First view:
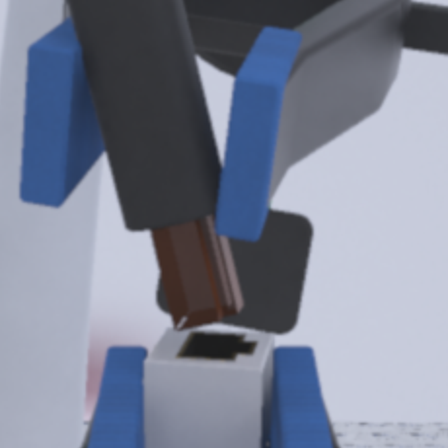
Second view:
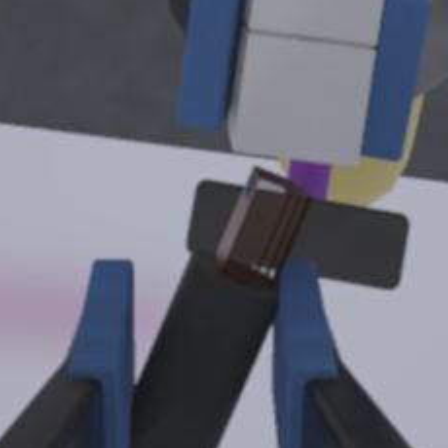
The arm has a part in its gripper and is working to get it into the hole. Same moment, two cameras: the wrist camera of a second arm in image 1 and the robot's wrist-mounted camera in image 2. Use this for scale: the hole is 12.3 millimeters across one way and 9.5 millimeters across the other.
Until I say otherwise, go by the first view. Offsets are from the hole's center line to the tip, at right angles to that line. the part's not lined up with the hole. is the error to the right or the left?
to the left

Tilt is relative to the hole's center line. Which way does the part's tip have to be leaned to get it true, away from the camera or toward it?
Away

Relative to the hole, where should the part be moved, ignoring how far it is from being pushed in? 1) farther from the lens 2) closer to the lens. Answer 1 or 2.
1

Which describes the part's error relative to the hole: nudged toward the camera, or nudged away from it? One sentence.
It's nudged toward the camera.

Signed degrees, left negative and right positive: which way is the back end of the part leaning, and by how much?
-15°

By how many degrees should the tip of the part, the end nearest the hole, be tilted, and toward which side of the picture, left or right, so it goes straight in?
15° to the left
